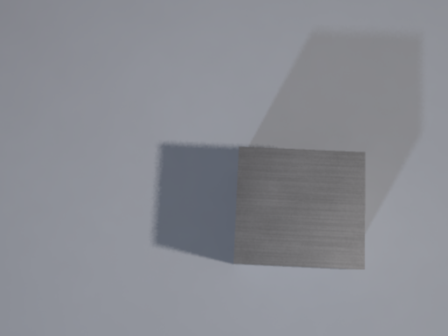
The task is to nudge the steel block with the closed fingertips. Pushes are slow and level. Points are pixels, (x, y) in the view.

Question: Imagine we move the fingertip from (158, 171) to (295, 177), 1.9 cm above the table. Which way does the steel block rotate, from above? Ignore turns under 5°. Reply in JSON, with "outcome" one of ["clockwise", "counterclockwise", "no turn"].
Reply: {"outcome": "clockwise"}
